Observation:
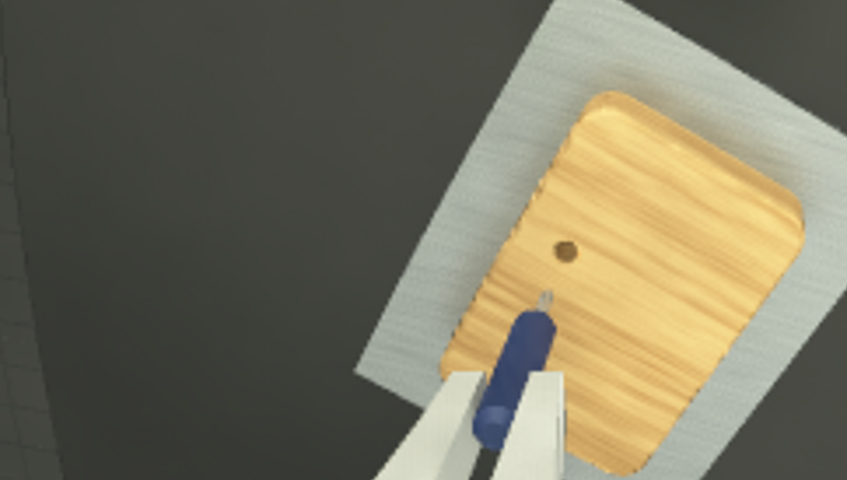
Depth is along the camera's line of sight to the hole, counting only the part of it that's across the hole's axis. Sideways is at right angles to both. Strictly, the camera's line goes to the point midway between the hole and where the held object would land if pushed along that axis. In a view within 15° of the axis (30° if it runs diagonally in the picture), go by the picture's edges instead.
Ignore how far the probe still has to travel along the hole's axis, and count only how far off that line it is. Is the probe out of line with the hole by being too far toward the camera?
Yes
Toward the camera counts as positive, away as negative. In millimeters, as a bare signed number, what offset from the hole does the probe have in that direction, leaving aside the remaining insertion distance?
1.5
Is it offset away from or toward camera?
Toward
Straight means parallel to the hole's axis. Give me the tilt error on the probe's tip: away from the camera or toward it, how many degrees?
Away from the camera, 4°
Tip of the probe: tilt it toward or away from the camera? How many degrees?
Toward, 4°
